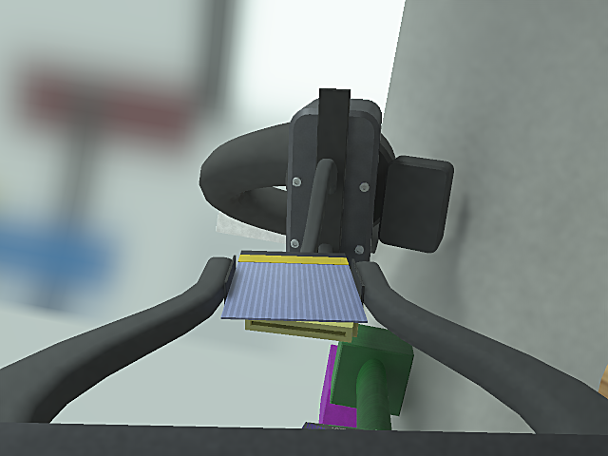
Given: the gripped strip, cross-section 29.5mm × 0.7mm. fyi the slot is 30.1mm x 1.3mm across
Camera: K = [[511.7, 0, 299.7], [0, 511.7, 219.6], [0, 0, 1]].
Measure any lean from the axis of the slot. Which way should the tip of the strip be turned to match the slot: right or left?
Right
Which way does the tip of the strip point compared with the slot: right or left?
Left
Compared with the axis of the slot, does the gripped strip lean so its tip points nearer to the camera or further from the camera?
further
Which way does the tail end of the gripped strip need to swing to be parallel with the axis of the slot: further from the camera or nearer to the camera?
further
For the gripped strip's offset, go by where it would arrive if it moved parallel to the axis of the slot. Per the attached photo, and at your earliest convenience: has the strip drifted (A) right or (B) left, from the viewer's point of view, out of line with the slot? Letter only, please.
B
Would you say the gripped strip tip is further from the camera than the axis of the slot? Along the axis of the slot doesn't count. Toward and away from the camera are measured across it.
no
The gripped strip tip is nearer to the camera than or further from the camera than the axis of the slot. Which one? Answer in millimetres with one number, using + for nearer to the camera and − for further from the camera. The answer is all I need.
27.1
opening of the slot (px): (297, 328)
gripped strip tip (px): (293, 253)
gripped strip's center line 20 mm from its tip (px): (293, 277)
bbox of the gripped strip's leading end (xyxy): [243, 250, 343, 255]
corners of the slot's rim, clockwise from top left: (251, 321), (345, 332), (345, 336), (251, 325)
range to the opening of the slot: 16.5 cm
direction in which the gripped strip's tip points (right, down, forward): [-0.02, -0.24, 0.97]
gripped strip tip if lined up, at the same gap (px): (294, 338)
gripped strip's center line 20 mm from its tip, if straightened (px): (278, 285)
